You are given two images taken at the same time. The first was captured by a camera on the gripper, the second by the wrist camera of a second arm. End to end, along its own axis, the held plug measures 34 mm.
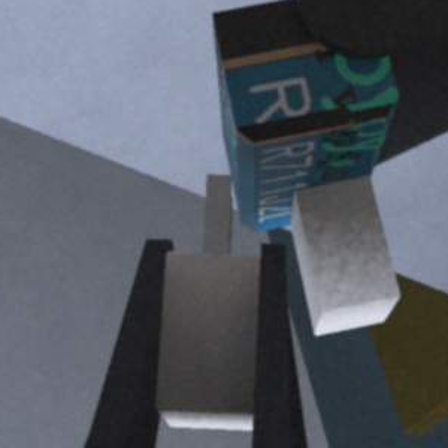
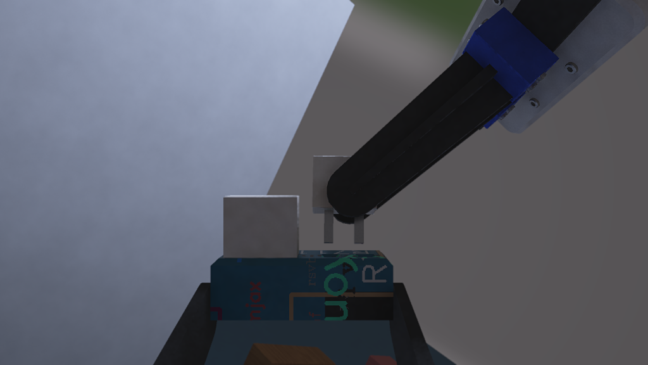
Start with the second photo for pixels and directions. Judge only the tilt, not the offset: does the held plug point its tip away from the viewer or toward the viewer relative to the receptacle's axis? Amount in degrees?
toward, 13.8°
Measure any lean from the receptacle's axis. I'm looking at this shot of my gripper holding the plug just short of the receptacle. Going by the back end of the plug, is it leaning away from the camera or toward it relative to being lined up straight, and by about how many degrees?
Away from the camera, 13.8°
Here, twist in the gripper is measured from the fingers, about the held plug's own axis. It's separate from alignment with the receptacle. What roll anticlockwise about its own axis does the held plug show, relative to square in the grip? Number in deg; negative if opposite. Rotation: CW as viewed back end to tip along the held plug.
0.0
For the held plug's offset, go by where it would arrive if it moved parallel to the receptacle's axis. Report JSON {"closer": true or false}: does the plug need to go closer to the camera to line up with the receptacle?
{"closer": true}
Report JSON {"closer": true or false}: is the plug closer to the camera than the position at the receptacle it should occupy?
{"closer": false}
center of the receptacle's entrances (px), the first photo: (339, 150)
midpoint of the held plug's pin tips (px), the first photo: (220, 189)
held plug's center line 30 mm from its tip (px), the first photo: (210, 394)
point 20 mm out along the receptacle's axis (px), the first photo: (370, 279)
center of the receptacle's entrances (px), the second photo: (348, 255)
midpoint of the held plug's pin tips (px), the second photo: (343, 242)
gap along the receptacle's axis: 2 mm
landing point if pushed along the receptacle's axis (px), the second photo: (343, 248)
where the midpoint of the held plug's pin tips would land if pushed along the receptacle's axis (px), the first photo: (218, 176)
